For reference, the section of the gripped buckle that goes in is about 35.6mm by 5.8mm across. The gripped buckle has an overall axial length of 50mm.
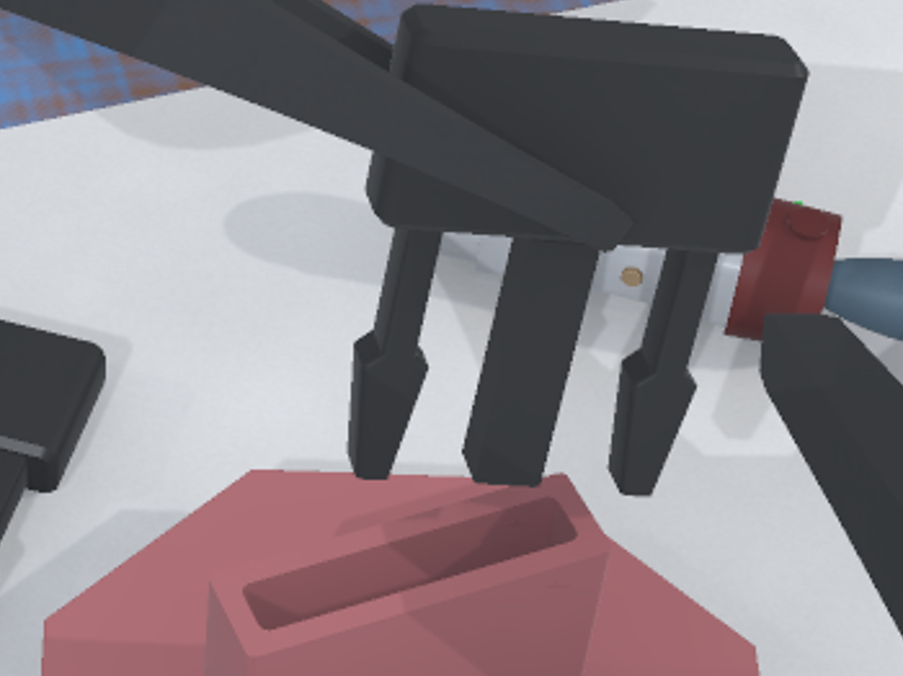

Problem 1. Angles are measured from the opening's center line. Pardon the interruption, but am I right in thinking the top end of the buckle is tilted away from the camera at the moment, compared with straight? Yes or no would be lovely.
Yes
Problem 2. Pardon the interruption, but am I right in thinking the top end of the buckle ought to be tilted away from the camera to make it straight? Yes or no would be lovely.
No
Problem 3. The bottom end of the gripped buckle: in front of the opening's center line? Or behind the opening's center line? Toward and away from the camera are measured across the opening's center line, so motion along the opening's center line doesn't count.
Behind
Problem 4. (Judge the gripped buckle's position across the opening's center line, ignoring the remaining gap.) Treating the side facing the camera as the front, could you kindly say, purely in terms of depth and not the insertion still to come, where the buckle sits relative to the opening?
Behind it
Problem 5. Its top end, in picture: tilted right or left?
right
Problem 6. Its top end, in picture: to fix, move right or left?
left
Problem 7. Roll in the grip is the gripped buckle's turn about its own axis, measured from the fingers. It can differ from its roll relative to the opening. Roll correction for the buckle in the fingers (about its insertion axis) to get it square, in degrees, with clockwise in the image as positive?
-15.6°
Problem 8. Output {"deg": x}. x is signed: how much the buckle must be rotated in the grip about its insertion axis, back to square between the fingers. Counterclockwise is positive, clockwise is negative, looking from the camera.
{"deg": 15.6}
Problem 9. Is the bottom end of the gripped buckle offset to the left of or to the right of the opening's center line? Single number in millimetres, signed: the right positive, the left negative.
8
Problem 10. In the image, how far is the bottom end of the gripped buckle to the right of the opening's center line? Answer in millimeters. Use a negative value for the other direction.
8
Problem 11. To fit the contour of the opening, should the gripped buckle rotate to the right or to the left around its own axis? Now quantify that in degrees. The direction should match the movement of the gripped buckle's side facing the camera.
Right, 15.6°
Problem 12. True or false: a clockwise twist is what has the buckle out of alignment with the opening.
True
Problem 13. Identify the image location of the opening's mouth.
(411, 562)
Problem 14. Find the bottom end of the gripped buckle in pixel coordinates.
(499, 472)
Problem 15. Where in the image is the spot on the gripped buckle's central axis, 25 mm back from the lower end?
(551, 264)
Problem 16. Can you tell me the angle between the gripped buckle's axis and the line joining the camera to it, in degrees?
59.6°
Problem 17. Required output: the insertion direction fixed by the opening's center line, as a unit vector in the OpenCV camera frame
[0.00, 0.70, 0.72]
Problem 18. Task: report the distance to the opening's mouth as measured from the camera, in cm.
28.3 cm
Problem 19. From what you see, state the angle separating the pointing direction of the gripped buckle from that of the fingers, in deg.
63.5°
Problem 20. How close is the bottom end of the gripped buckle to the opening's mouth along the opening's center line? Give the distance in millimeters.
5 mm
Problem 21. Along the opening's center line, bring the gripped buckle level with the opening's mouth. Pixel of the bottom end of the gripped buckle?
(494, 504)
